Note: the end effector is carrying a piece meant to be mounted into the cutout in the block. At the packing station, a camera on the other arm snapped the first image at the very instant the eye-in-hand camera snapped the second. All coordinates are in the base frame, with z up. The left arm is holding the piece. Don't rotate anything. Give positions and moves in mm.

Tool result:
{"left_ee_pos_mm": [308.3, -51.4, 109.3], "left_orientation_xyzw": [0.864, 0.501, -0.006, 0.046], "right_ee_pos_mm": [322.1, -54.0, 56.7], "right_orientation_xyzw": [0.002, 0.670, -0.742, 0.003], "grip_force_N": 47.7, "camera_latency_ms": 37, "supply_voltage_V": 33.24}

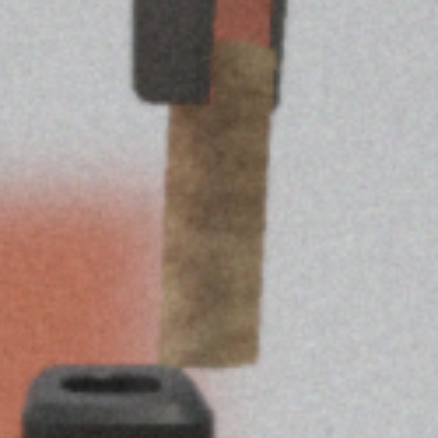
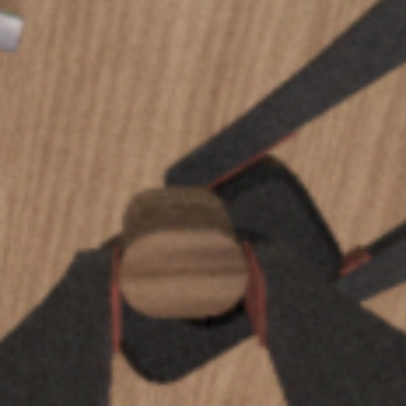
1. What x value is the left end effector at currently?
308.3 mm

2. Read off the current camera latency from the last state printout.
37 ms
